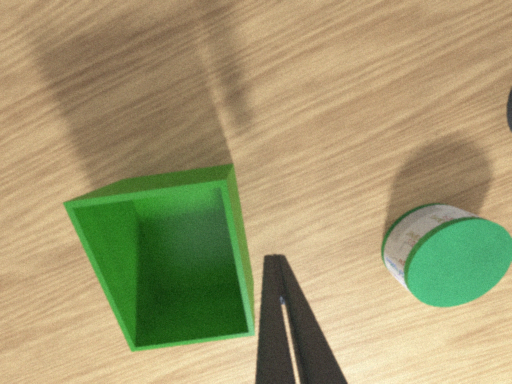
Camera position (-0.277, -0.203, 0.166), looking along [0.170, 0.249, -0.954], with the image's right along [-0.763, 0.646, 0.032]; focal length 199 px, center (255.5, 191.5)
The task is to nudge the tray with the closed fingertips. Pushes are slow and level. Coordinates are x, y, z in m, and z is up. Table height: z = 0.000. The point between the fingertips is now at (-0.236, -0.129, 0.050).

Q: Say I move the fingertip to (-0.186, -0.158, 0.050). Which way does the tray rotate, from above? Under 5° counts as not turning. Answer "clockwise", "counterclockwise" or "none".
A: none

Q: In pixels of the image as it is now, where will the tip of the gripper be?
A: (191, 271)

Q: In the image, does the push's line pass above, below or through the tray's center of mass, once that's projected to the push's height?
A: Through it
